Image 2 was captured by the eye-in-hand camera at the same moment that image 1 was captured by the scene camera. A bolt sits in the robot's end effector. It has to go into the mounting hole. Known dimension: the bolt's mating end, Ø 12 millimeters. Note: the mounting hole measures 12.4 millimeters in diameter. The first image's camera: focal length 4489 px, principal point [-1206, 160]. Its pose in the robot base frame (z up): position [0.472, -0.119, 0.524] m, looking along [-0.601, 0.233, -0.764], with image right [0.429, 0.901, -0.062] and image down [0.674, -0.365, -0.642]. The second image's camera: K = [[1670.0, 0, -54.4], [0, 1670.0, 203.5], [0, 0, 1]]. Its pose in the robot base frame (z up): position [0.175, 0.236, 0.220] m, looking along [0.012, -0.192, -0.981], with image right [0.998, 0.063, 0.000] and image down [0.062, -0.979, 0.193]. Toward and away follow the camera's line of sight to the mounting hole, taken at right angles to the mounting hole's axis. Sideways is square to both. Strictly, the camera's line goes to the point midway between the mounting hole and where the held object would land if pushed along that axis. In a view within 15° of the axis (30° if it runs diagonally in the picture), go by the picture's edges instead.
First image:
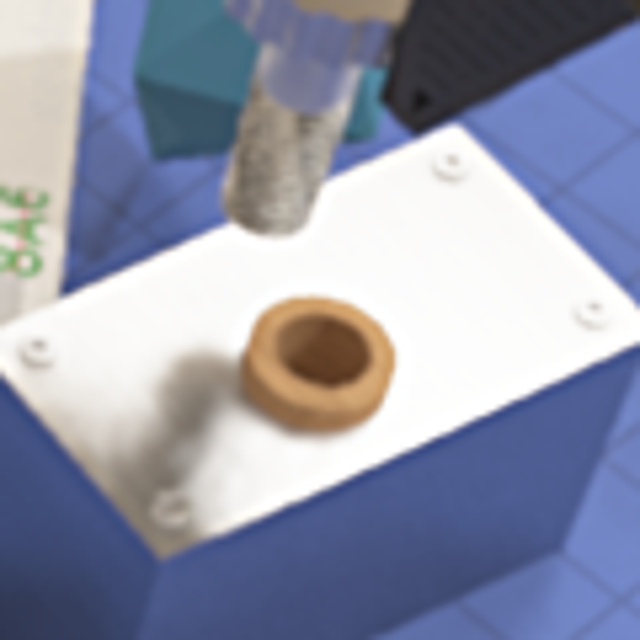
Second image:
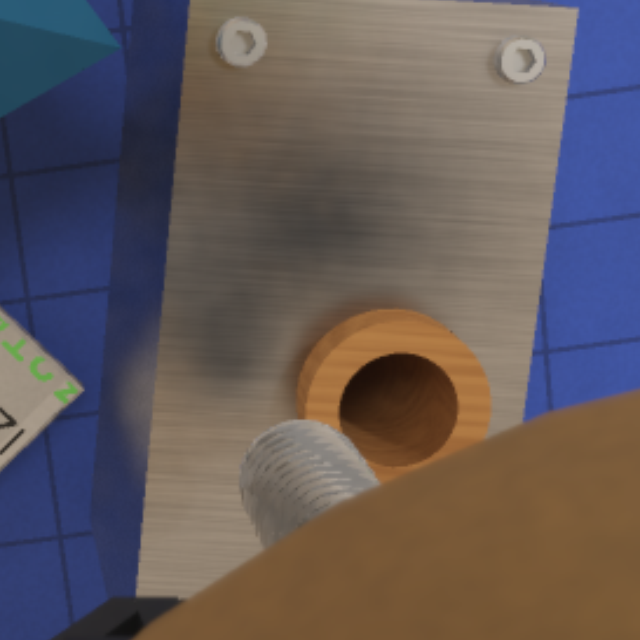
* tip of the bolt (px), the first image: [267, 208]
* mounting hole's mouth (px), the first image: [323, 350]
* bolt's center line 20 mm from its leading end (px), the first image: [297, 106]
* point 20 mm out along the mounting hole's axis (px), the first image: [354, 253]
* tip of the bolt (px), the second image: [299, 476]
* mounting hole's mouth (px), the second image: [398, 410]
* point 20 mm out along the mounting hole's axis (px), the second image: [456, 478]
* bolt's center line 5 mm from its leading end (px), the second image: [310, 496]
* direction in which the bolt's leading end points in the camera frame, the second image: [0.00, -0.19, 0.98]
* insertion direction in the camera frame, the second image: [0.00, -0.19, 0.98]
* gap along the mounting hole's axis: 16 mm
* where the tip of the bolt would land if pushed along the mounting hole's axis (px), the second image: [267, 422]
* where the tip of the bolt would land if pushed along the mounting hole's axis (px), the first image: [244, 284]
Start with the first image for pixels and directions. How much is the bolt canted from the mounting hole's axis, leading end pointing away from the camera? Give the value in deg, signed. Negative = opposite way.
0
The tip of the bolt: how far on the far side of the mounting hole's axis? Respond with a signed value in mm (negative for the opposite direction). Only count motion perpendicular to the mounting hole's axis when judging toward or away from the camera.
7
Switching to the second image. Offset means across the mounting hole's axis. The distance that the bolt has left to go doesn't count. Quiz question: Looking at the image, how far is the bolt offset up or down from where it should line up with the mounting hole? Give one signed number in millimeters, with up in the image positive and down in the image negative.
-1 mm
